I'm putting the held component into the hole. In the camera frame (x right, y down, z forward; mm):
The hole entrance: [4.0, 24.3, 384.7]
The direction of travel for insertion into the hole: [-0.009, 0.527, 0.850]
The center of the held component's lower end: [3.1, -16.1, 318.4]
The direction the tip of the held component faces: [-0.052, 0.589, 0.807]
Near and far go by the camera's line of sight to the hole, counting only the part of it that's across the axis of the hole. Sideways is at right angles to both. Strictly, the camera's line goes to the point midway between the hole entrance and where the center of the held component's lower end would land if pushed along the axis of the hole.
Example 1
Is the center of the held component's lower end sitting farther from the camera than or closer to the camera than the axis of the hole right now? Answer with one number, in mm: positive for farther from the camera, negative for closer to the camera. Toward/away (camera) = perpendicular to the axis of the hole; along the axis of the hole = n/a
-1

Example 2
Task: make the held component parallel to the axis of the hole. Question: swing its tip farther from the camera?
yes

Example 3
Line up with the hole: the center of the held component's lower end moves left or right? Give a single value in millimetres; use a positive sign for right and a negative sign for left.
2
